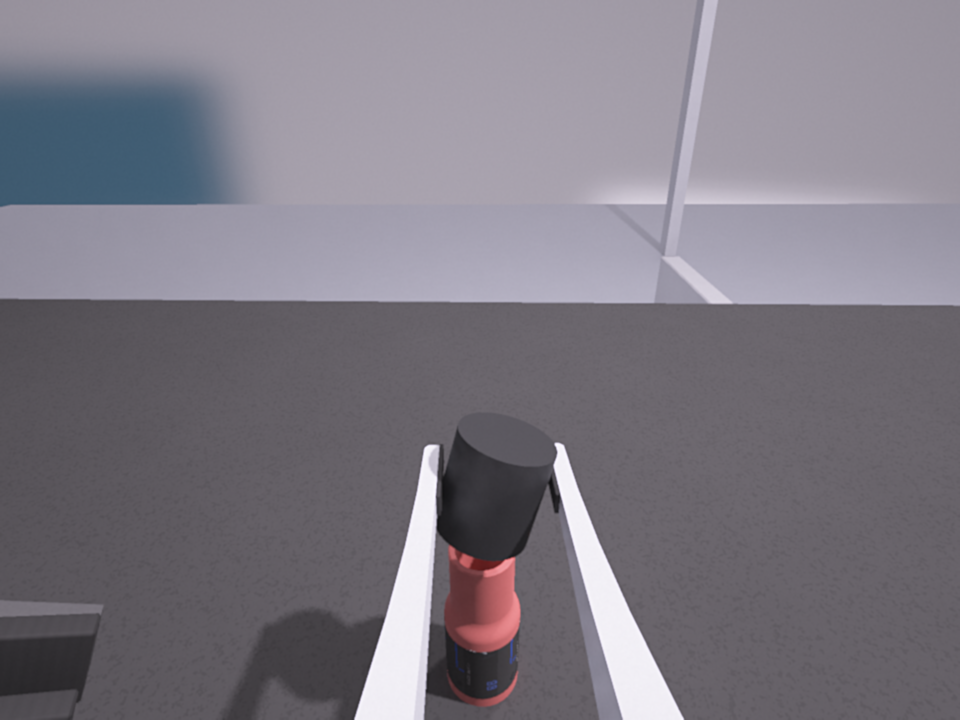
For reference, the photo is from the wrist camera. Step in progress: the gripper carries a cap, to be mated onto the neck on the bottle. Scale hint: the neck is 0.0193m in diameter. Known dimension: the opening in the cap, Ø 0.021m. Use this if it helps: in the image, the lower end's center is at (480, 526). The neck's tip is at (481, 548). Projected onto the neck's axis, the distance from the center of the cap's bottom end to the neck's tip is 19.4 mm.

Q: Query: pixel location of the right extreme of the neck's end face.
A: (514, 548)
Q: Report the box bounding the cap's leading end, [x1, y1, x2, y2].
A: [432, 496, 526, 562]
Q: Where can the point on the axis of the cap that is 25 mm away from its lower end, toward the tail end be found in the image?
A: (506, 441)
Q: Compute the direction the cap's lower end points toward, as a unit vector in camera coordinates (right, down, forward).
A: [-0.25, 0.92, 0.30]
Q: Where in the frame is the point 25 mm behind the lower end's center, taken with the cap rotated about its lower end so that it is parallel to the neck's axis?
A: (479, 446)
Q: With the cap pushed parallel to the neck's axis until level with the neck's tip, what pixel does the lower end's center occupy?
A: (480, 580)
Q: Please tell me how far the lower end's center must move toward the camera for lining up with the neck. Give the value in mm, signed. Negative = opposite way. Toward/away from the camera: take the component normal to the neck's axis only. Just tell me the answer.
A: -10.9
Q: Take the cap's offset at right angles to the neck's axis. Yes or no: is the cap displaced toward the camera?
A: Yes
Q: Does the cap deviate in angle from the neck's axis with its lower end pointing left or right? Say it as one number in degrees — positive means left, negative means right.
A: 15
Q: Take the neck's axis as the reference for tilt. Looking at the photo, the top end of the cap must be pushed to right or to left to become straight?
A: left
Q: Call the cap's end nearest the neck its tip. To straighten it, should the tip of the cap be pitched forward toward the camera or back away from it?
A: The tip should be pitched back away from the camera.
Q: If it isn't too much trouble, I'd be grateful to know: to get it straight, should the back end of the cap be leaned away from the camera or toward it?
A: Toward
